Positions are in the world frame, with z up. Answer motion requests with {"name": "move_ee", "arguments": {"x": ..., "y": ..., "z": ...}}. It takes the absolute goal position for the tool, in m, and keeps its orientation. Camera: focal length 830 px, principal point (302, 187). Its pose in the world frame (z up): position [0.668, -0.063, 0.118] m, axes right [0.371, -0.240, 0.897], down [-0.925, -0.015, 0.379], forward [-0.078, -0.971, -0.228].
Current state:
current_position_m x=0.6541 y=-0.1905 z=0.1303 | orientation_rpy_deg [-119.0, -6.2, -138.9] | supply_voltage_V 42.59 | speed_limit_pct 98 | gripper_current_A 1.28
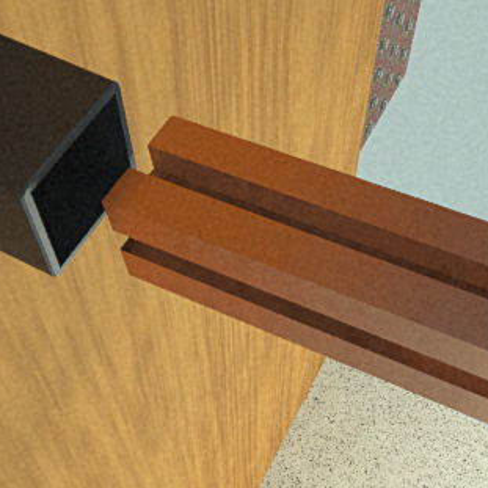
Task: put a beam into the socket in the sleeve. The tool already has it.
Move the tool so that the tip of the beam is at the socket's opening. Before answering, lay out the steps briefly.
Now at x=0.6541 y=-0.1905 z=0.1303
Move by x=-0.0008 y=0.0083 z=-0.0074
x: 0.6541 - 0.0008 = 0.6533
y: -0.1905 + 0.0083 = -0.1822
z: 0.1303 - 0.0074 = 0.1229
=> {"name": "move_ee", "arguments": {"x": 0.6533, "y": -0.1822, "z": 0.1229}}

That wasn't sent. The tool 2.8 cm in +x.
{"name": "move_ee", "arguments": {"x": 0.6821, "y": -0.1905, "z": 0.1303}}
